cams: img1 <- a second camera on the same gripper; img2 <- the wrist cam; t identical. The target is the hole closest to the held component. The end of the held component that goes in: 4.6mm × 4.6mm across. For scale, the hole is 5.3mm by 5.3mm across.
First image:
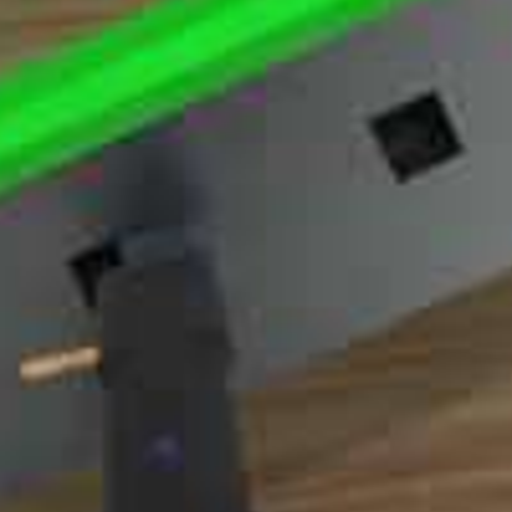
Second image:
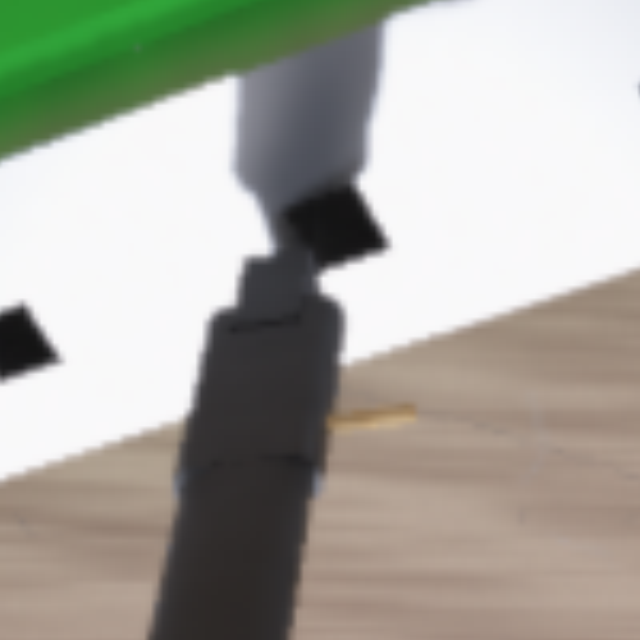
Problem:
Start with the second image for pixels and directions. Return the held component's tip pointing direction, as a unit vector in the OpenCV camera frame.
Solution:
[0.06, -0.73, 0.68]
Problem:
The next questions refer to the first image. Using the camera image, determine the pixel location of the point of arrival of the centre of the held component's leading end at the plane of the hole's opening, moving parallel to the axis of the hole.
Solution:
(157, 247)
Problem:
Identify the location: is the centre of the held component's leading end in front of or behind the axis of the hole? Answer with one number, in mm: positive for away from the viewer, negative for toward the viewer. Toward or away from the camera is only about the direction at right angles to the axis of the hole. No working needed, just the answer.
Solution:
-2.1
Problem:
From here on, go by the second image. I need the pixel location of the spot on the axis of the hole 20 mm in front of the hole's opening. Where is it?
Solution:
(306, 419)
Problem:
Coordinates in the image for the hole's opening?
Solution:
(338, 229)
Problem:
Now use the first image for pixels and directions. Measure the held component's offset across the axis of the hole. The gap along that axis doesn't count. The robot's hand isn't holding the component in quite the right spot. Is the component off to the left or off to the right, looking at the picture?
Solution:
It's off to the right.
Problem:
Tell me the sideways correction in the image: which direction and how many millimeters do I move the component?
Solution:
Left, 3.4 mm
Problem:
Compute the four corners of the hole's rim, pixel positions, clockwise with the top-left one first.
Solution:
(67, 261), (130, 232), (161, 291), (98, 320)
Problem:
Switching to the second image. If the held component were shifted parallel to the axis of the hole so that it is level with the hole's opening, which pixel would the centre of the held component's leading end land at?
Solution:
(289, 255)
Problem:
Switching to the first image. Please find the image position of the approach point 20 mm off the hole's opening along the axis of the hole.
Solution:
(117, 376)
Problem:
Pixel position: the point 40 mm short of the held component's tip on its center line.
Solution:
(175, 478)
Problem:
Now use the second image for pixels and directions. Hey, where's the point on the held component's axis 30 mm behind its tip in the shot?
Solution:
(229, 580)
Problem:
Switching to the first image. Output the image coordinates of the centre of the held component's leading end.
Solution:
(158, 259)
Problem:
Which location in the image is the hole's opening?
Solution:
(114, 276)
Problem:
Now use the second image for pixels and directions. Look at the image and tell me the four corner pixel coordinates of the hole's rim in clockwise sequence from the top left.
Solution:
(284, 210), (356, 184), (392, 248), (320, 273)
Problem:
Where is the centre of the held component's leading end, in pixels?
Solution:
(285, 278)
